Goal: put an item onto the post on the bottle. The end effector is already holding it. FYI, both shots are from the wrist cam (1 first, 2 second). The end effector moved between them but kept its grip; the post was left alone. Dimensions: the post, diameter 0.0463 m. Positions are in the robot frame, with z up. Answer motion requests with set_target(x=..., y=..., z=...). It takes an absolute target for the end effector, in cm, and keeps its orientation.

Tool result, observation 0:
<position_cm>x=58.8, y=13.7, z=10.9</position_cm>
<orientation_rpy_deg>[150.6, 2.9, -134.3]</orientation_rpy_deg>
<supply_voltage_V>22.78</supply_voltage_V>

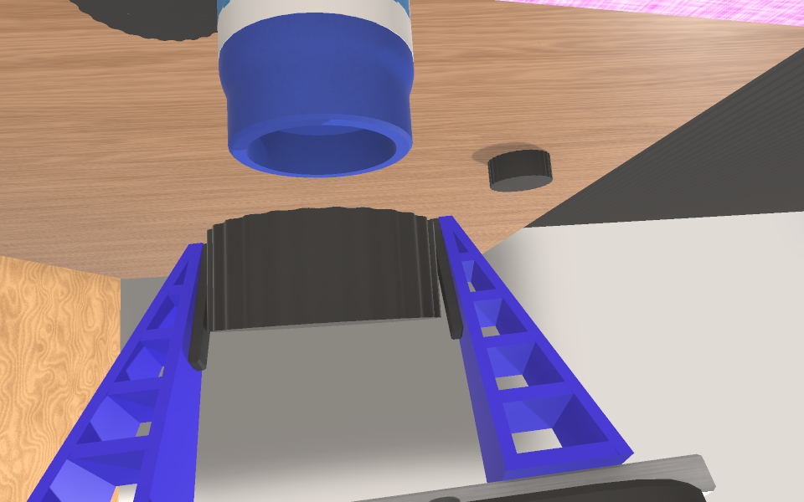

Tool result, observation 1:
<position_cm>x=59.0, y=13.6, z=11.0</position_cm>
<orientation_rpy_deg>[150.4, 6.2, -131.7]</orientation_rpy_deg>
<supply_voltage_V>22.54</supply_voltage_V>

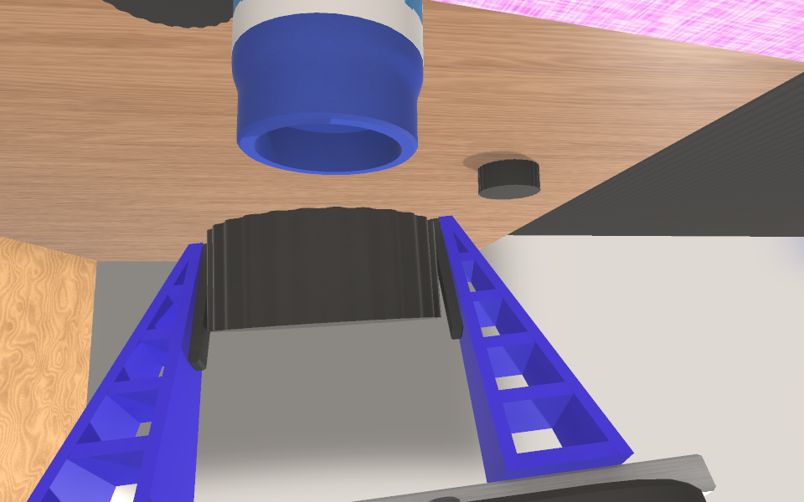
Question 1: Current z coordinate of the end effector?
11.0 cm
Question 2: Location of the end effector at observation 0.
x=58.8, y=13.7, z=10.9
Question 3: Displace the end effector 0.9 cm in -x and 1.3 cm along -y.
set_target(x=58.1, y=12.3, z=11.0)
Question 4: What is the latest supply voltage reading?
22.54 V
